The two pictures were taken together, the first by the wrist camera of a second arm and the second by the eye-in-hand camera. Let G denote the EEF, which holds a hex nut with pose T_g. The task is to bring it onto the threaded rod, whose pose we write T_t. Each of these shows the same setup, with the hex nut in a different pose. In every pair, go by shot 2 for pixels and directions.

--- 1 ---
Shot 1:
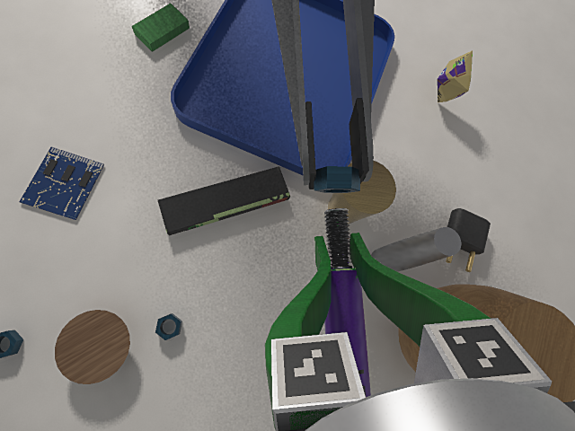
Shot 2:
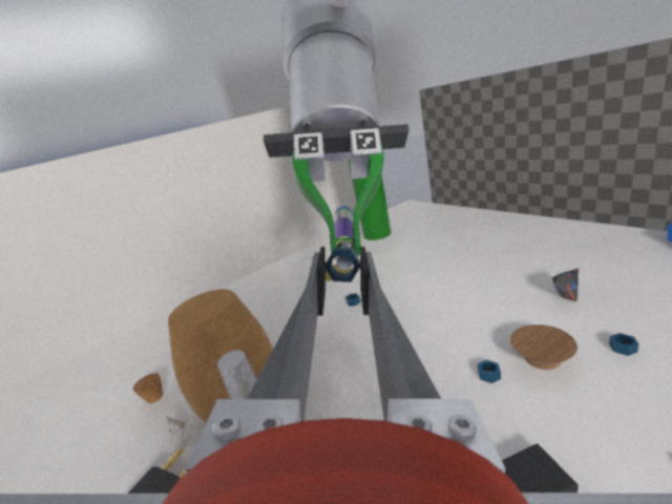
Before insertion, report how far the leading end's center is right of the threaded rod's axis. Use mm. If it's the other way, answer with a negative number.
-1
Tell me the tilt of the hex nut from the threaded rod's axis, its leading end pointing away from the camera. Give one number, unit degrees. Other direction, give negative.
8
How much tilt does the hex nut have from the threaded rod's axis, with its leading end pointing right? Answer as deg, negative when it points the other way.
4
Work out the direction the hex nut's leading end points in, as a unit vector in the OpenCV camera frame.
[0.08, -0.19, 0.98]

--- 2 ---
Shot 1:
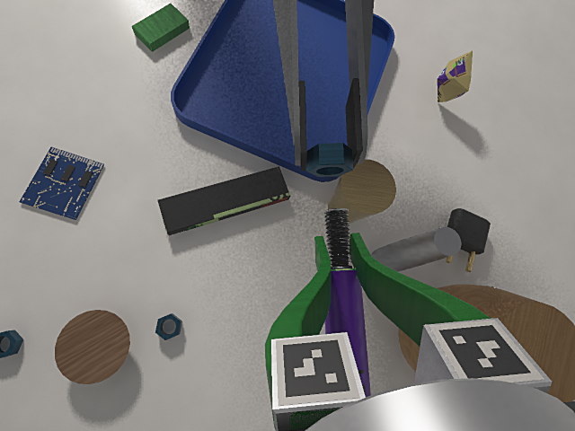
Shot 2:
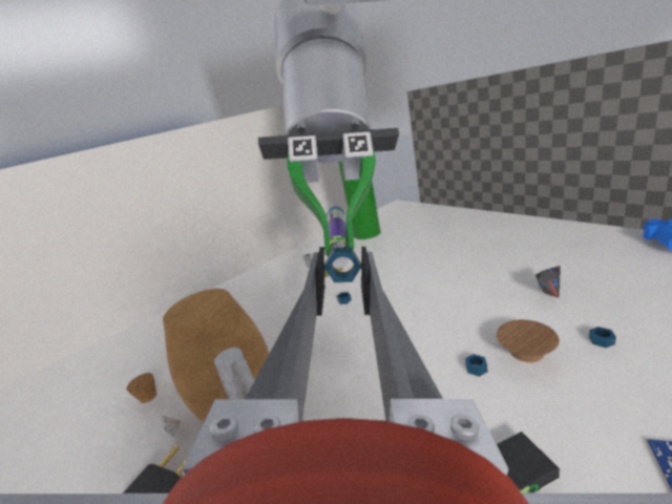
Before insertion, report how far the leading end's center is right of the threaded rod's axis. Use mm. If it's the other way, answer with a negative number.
2
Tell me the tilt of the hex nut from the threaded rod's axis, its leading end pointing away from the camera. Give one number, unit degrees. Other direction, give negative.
0
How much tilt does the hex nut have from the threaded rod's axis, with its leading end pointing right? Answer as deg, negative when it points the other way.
2
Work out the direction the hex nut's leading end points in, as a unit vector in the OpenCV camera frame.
[0.01, -0.32, 0.95]

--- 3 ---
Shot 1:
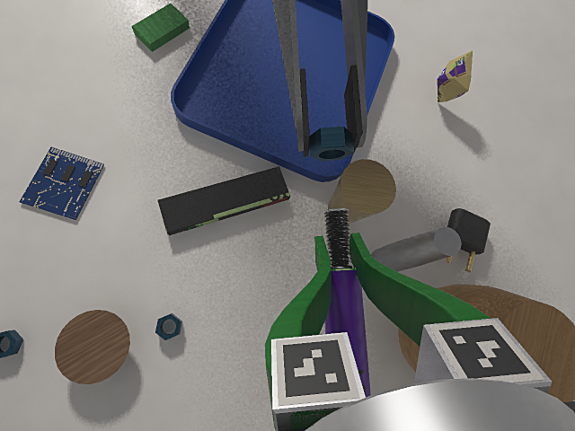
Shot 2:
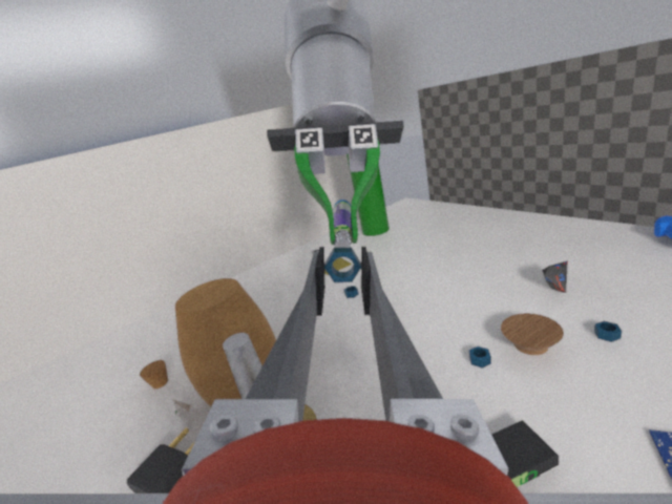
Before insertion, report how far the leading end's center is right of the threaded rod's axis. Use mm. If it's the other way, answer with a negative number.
0
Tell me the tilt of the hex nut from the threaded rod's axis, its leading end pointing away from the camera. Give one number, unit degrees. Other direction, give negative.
0
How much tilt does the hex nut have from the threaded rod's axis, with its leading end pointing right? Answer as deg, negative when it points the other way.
0
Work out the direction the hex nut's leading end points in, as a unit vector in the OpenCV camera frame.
[0.01, -0.32, 0.95]

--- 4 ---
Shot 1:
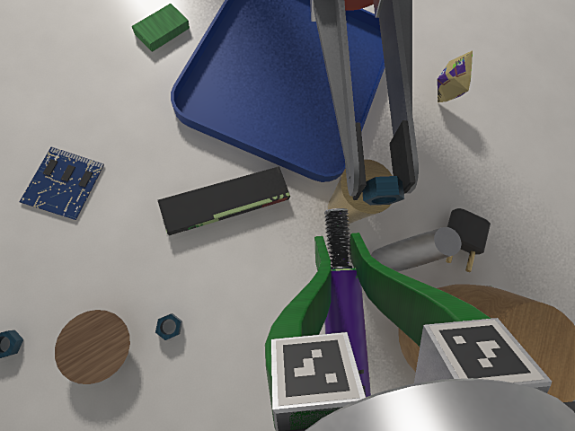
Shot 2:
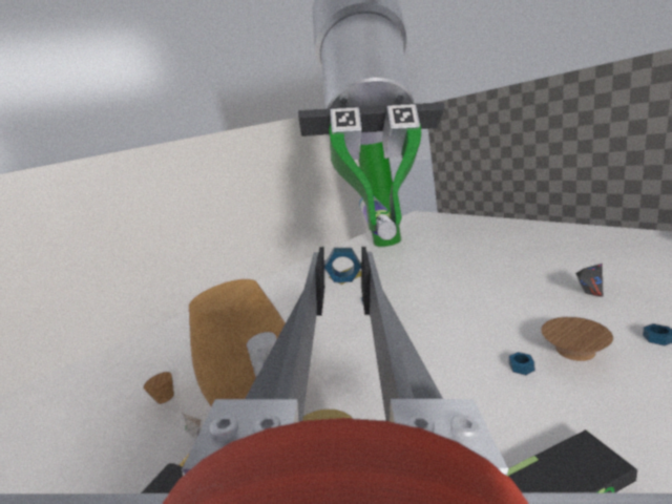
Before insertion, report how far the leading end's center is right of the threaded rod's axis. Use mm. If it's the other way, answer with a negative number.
-23
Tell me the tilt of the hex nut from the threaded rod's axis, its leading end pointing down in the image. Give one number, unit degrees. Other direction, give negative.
-4
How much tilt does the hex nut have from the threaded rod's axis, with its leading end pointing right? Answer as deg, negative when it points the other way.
1
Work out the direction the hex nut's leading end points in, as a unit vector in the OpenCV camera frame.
[0.01, -0.32, 0.95]
